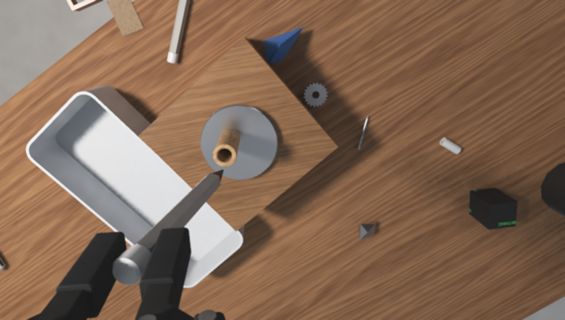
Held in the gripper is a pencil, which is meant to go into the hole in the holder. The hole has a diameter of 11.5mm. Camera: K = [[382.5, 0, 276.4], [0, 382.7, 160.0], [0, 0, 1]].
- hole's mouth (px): (224, 155)
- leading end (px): (222, 170)
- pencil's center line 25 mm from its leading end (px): (209, 184)
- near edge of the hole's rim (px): (226, 148)
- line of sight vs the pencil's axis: 25 deg
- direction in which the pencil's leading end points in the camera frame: [0.16, -0.29, 0.94]
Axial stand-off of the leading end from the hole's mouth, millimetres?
Can't tell exactly from this far: roughly 38 to 69 mm. A closer look would help.
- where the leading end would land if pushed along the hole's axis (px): (230, 145)
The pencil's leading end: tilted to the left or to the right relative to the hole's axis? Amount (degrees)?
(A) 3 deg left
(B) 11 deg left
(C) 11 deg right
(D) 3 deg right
C
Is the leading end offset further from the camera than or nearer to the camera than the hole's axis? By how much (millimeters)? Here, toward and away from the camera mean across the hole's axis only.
nearer, 9.1 mm
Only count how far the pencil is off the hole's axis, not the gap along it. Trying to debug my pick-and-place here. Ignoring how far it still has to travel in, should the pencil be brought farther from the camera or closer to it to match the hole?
Farther
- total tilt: 12 deg
